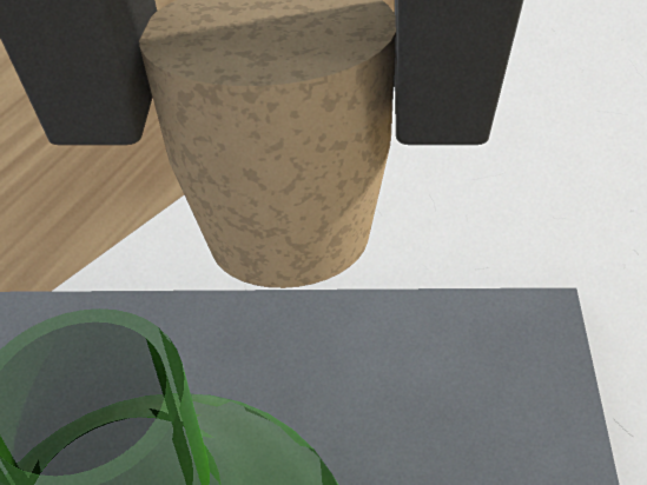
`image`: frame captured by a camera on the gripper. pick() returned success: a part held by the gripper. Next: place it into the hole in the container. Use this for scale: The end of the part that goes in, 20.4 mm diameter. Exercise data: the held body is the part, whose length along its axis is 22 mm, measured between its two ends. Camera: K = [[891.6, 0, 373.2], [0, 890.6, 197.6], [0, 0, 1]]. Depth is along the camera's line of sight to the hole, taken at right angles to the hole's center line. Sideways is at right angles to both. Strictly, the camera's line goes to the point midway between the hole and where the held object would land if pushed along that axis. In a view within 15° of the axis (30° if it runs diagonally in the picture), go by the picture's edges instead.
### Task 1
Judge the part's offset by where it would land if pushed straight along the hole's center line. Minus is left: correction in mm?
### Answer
-26 mm
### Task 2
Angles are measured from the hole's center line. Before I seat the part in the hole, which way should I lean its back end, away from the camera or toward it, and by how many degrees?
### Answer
Toward the camera, by 10 degrees.
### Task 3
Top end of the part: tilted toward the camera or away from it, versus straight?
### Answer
Away
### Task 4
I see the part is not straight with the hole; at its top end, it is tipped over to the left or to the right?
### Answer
It is tipped to the right.
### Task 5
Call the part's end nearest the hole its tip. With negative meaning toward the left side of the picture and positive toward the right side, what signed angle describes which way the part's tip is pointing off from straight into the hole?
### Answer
-2°
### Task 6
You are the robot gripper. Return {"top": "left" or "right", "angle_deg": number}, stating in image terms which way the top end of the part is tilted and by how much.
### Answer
{"top": "right", "angle_deg": 2}
